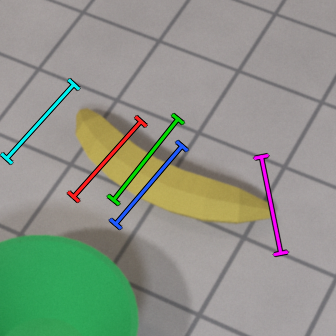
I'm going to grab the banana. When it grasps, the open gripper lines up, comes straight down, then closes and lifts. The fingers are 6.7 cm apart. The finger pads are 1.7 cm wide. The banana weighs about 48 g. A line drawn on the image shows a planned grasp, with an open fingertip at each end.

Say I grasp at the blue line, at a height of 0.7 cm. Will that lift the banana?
Yes
